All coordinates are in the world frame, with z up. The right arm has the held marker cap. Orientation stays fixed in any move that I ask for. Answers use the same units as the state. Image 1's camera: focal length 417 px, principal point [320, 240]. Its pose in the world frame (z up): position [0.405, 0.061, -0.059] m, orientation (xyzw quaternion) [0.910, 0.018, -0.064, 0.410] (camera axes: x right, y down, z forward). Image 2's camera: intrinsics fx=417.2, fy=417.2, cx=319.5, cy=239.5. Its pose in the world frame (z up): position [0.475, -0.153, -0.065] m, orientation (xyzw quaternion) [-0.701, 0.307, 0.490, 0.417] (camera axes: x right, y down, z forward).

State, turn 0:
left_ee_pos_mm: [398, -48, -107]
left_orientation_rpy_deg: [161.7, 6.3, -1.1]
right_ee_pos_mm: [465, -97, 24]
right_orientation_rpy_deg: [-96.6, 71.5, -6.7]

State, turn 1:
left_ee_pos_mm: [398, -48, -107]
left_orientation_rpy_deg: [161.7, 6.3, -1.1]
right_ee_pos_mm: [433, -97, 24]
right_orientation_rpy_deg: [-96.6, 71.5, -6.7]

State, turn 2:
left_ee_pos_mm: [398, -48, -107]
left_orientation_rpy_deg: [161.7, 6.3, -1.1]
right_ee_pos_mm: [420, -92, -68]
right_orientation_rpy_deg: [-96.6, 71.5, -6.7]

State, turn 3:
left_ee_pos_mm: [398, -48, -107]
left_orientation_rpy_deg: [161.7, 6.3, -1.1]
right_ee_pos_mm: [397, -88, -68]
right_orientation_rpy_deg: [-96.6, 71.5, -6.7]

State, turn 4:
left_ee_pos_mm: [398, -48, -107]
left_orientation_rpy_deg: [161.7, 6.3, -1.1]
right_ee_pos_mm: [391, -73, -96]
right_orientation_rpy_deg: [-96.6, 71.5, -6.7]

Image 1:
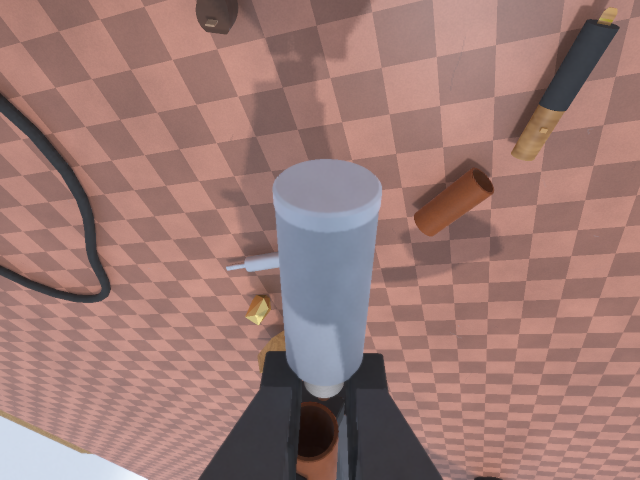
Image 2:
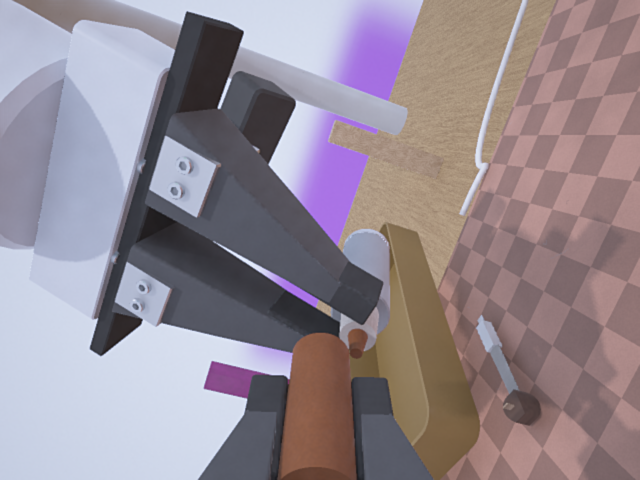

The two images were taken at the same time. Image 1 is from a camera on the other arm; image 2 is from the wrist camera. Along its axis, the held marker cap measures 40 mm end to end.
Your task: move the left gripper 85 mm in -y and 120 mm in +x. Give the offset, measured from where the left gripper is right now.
[120, -85, 0]
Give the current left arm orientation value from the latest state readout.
[161.7, 6.3, -1.1]
